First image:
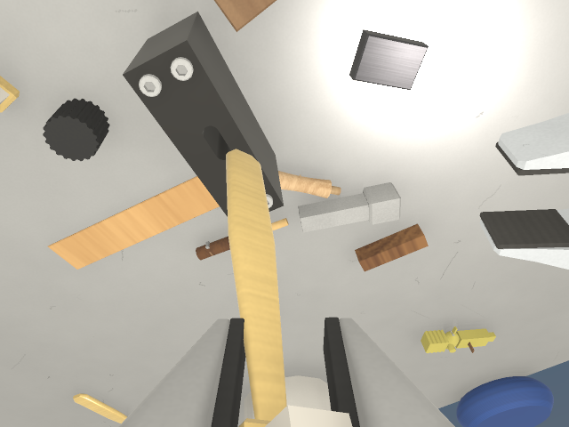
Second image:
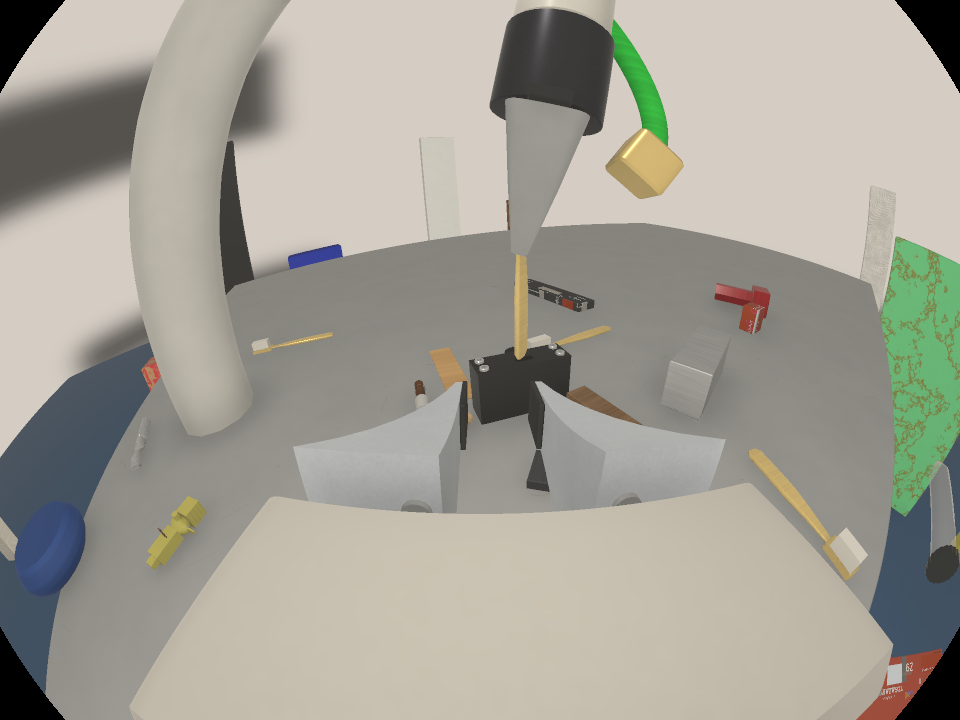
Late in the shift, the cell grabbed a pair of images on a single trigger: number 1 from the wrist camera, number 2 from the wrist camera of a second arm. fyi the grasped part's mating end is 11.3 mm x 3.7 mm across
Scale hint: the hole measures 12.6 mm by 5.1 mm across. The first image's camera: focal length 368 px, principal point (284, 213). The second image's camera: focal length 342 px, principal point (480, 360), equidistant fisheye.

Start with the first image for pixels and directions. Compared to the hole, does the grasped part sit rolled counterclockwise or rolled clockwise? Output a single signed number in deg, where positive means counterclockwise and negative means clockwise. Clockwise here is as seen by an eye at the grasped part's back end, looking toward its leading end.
+35

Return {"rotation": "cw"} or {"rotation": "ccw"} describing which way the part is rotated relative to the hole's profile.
{"rotation": "ccw"}

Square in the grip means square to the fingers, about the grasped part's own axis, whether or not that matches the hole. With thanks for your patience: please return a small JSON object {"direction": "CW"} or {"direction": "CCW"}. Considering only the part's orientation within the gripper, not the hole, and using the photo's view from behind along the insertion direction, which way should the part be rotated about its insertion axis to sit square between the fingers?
{"direction": "CCW"}

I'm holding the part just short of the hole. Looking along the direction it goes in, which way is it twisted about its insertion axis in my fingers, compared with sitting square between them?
Clockwise

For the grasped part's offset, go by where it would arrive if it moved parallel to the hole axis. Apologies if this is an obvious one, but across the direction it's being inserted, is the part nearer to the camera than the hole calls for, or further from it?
further

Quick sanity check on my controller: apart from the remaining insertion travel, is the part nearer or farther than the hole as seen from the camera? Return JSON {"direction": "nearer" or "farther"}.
{"direction": "farther"}

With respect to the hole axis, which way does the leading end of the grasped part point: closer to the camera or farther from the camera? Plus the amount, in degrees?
farther, 2°

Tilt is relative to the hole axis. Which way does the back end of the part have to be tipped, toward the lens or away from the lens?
Away from the lens

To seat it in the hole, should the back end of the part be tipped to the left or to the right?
left

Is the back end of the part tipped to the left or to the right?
right

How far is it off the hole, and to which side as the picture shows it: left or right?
7.9 mm to the right

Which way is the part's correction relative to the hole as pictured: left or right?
Left
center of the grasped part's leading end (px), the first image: (242, 155)
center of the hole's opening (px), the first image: (217, 143)
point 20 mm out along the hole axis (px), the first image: (214, 179)
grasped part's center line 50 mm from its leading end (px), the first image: (255, 275)
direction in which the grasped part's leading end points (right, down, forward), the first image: [-0.14, -0.61, 0.78]
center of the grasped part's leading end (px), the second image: (520, 357)
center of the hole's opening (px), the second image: (524, 358)
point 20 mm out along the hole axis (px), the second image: (523, 328)
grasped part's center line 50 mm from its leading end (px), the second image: (521, 275)
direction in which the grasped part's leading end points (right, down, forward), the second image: [0.05, 0.87, 0.50]
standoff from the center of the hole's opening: 0.49 cm
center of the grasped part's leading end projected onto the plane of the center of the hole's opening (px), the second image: (520, 364)
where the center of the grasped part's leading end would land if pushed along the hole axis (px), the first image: (242, 147)

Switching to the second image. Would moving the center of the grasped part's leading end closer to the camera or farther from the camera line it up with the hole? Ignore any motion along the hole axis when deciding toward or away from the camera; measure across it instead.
farther
